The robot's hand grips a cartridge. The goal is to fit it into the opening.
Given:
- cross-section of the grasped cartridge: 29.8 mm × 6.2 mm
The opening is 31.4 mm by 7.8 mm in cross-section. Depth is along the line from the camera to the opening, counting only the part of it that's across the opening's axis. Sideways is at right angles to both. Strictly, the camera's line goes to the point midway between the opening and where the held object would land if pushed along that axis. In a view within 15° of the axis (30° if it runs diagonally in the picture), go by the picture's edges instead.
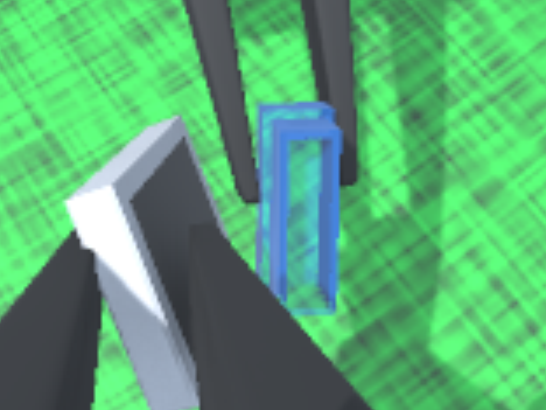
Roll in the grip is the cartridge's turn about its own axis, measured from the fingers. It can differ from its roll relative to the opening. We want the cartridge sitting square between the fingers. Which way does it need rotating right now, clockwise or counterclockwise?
It needs rotating clockwise, by 20.8°.

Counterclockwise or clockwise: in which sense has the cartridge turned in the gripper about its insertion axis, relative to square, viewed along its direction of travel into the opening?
Counterclockwise

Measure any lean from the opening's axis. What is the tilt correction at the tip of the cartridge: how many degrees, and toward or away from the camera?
4.5° toward the camera

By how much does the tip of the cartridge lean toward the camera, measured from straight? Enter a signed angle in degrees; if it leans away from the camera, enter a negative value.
-4.5°

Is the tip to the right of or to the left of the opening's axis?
Left

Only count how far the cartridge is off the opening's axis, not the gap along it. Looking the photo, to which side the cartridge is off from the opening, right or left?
Left

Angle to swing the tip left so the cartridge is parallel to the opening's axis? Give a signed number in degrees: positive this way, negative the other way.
9.8

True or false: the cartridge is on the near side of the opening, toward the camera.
True

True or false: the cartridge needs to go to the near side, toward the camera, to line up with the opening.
False

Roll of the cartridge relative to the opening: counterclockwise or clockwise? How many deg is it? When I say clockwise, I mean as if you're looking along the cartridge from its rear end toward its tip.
Counterclockwise, 20.9°

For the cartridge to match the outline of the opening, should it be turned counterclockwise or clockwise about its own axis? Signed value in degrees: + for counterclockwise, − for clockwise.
-20.9

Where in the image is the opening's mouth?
(309, 225)

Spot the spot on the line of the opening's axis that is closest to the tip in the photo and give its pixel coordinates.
(312, 231)

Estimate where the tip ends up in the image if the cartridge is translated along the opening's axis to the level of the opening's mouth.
(195, 195)

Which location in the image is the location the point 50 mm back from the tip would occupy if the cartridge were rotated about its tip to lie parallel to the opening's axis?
(217, 297)
